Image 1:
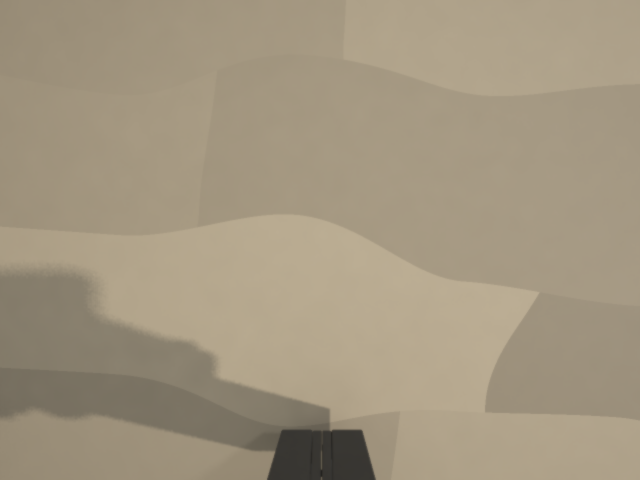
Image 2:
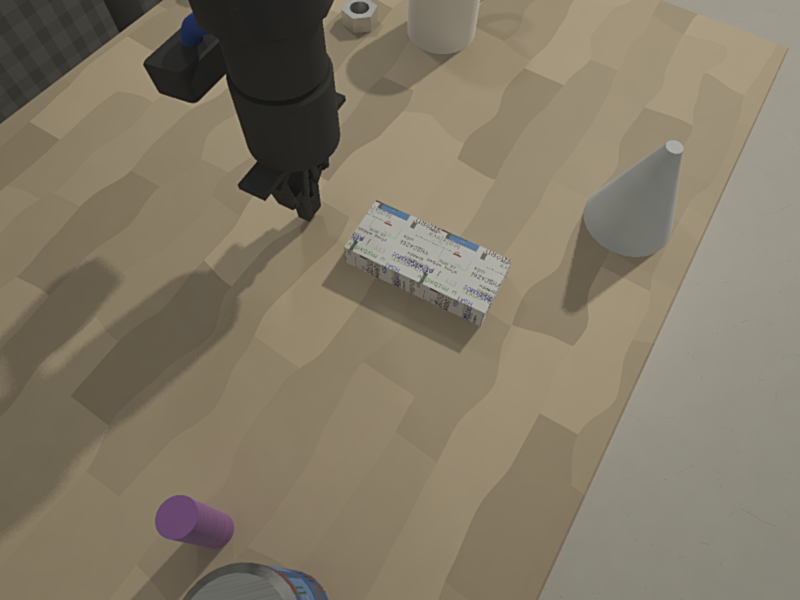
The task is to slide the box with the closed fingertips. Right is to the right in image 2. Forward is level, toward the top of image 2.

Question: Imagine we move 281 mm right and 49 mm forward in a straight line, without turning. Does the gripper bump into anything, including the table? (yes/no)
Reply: yes
